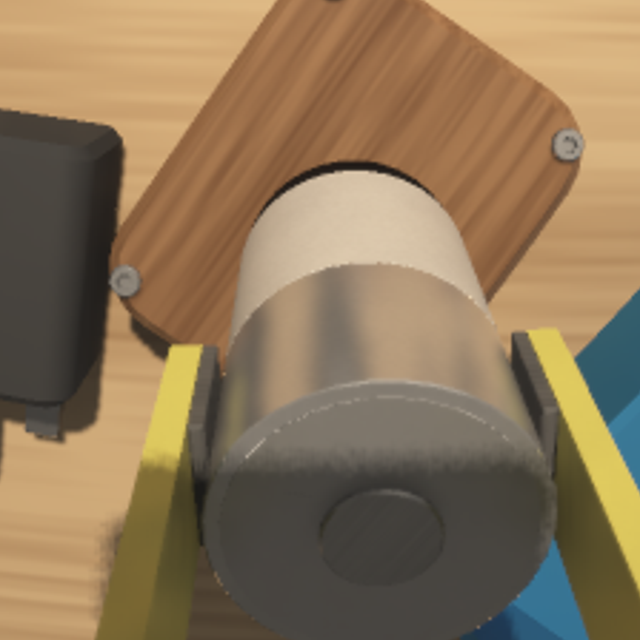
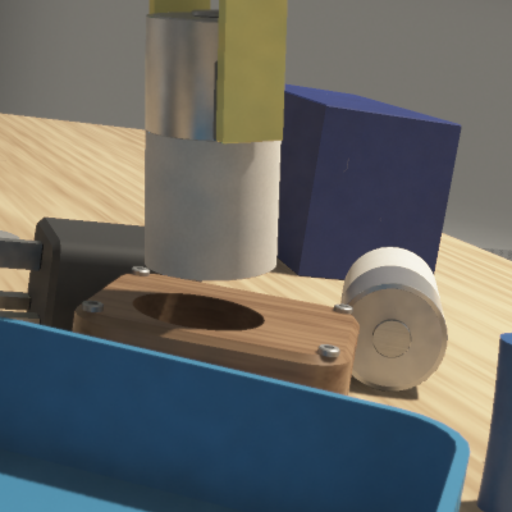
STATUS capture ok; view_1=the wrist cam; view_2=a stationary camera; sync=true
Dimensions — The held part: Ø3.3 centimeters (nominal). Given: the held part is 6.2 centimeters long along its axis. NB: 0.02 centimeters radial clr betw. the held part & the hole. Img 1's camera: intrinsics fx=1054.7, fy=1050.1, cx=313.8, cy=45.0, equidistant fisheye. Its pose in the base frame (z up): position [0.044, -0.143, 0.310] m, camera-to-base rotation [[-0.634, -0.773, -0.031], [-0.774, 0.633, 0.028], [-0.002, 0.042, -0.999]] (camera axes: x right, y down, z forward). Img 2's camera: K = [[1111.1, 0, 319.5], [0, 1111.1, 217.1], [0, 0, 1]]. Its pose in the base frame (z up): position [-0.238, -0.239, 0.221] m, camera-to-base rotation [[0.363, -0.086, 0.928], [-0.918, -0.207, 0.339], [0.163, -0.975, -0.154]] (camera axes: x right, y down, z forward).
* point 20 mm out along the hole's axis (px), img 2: (210, 233)
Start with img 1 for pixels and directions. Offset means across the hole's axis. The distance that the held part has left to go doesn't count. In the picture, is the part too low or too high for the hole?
It's too high in the picture.
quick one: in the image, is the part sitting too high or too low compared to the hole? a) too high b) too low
a
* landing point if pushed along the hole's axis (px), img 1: (351, 257)
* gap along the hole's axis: 12 mm
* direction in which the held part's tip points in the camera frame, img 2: [-0.04, 0.97, 0.23]
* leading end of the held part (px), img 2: (210, 263)
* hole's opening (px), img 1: (352, 265)
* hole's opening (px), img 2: (199, 311)
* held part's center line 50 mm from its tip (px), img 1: (374, 469)
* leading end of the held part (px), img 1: (354, 277)
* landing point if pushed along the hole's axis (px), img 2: (203, 310)
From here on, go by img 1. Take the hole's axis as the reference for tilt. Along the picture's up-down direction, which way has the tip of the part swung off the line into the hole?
Upward
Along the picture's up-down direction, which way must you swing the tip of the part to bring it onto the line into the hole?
Downward
